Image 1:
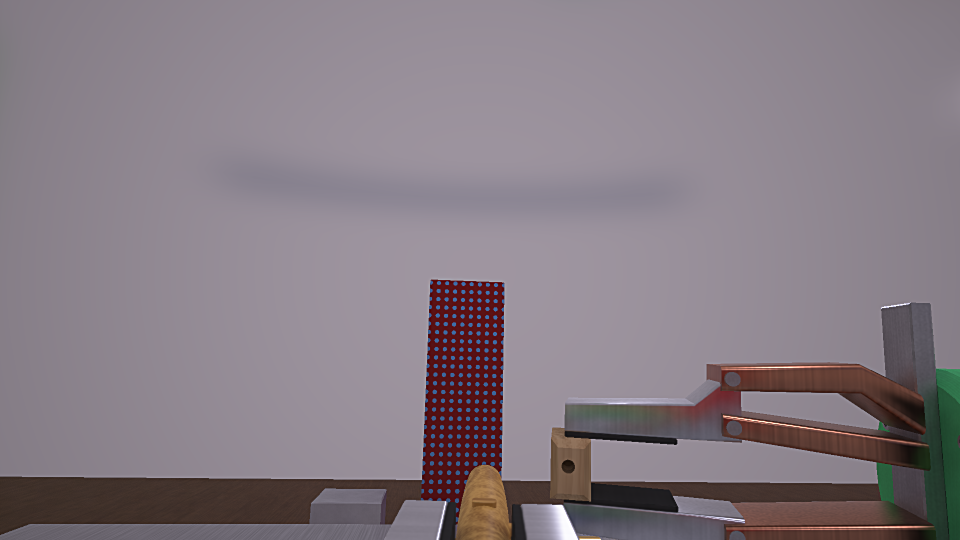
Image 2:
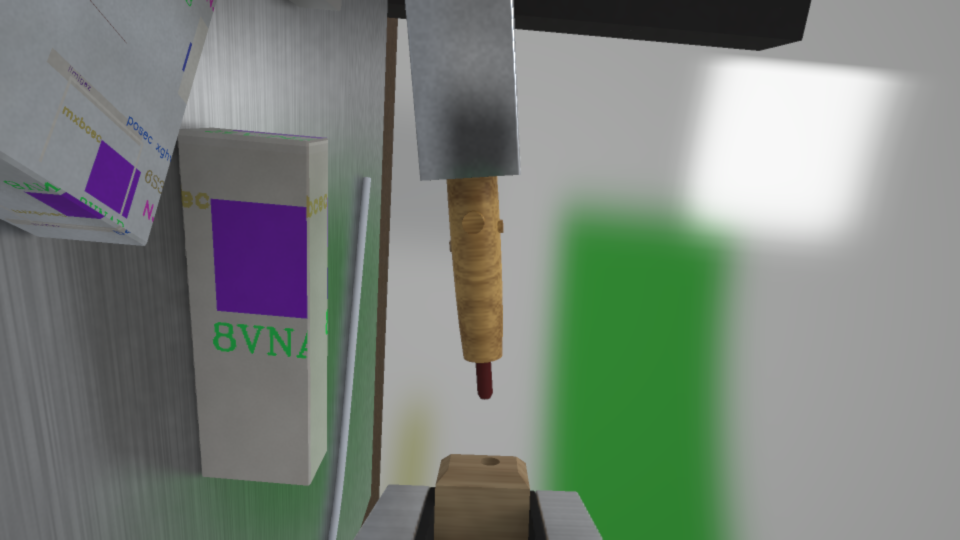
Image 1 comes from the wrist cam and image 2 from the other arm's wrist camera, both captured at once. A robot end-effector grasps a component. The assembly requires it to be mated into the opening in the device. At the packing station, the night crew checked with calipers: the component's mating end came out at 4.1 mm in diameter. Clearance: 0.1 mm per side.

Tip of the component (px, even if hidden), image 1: (485, 469)
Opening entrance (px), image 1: (568, 466)
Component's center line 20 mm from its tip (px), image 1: (484, 492)
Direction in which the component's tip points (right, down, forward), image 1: [0.02, 0.05, 1.00]
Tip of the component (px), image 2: (485, 397)
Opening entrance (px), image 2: (489, 461)
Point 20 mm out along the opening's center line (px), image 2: (492, 368)
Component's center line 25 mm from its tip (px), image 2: (479, 304)
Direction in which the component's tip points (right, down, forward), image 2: [0.06, 0.98, 0.18]
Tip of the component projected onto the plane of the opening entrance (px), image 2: (484, 421)
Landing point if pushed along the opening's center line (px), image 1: (487, 465)
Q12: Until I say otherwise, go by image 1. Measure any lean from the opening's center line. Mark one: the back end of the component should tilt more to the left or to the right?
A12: left
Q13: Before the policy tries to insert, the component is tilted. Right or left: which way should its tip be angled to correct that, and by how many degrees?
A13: Right, 7 degrees
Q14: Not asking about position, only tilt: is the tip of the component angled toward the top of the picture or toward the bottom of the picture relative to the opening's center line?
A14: Up
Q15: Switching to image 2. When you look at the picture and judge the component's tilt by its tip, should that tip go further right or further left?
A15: The tip should go further left.
